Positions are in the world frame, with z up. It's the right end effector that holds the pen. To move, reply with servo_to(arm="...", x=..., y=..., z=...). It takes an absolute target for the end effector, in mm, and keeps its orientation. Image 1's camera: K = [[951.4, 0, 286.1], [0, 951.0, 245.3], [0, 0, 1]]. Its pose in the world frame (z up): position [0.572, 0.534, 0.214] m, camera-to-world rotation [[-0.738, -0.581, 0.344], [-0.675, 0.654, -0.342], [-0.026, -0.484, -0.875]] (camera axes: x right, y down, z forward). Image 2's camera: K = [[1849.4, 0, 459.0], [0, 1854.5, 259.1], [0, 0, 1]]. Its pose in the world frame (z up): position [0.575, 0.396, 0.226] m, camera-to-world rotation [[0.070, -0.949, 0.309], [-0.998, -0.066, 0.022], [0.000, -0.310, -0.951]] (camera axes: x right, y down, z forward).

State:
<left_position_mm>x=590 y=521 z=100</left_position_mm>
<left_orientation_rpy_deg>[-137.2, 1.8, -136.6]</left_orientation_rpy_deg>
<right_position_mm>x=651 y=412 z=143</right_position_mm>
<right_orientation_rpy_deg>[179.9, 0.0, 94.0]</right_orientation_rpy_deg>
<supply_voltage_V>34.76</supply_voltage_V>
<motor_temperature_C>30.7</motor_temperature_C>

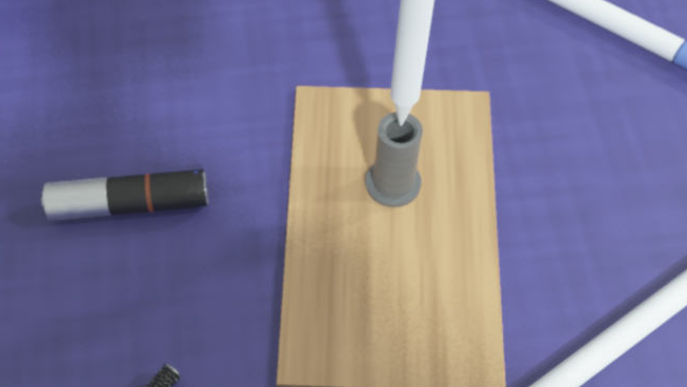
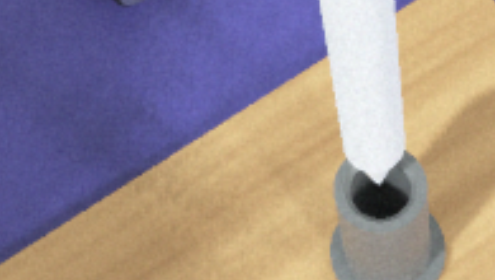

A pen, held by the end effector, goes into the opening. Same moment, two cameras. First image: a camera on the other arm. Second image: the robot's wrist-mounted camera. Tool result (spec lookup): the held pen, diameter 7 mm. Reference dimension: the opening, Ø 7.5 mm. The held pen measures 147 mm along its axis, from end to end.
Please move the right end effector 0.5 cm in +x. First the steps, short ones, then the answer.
Now at x=651 y=412 z=143
Move by x=5 y=0 z=0
x: 651 + 5 = 656
y: 412 + 0 = 412
z: 143 + 0 = 143
=> servo_to(arm="right", x=656, y=412, z=143)
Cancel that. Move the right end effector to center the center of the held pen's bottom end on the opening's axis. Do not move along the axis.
servo_to(arm="right", x=651, y=412, z=143)
